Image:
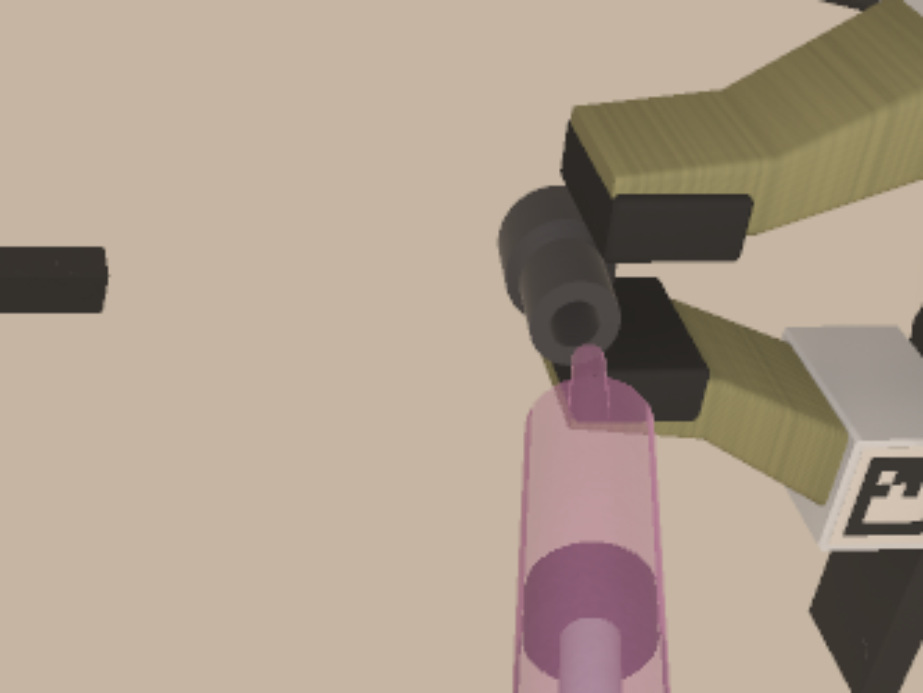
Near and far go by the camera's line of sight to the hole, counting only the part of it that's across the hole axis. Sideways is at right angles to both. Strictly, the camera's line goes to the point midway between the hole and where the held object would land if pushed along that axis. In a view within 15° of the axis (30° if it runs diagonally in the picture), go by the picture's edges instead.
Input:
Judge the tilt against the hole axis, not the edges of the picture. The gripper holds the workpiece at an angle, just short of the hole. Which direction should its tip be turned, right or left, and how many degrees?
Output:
Left, 8 degrees
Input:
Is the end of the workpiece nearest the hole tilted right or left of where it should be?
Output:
right
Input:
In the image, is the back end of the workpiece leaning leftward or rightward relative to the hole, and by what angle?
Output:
Leftward, 8°
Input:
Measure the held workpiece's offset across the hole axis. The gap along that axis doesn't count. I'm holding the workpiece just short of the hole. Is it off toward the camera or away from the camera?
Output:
It's off toward the camera.
